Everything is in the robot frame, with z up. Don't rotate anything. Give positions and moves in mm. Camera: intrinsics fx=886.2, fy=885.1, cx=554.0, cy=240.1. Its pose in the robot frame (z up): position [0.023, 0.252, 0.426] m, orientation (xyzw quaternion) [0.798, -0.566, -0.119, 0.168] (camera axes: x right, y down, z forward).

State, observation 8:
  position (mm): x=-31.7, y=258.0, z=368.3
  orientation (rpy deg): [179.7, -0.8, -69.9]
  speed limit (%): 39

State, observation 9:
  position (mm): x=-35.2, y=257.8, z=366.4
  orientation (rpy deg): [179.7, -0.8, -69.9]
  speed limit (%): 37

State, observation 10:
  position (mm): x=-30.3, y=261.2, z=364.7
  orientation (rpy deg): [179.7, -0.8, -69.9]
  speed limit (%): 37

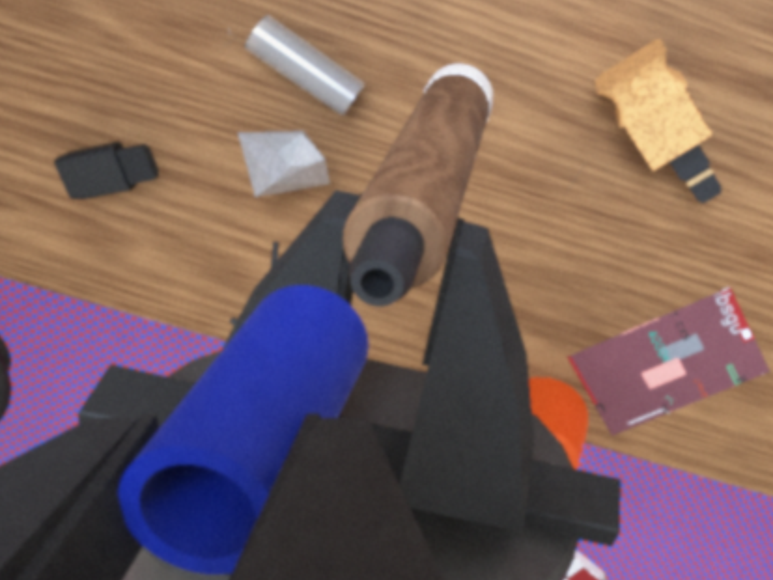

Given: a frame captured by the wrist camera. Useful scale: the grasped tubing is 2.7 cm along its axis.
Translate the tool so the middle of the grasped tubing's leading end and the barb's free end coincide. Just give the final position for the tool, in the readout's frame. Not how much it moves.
x=-34.1, y=257.3, z=342.6
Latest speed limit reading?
37%
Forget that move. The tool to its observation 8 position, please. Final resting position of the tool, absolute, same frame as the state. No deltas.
x=-31.7, y=258.0, z=368.3
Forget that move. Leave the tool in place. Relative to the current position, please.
x=0.0, y=0.0, z=0.0
